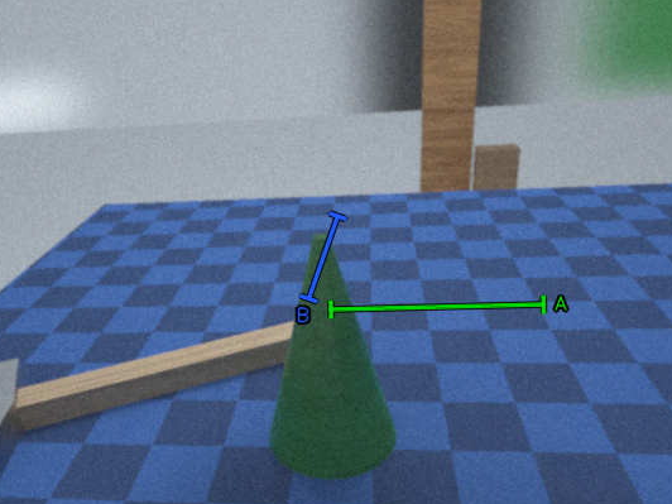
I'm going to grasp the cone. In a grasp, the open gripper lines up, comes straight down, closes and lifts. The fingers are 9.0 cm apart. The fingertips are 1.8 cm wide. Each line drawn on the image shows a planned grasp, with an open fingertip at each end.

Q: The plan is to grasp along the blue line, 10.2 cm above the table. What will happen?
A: It's held firmly, and lifts cleanly.
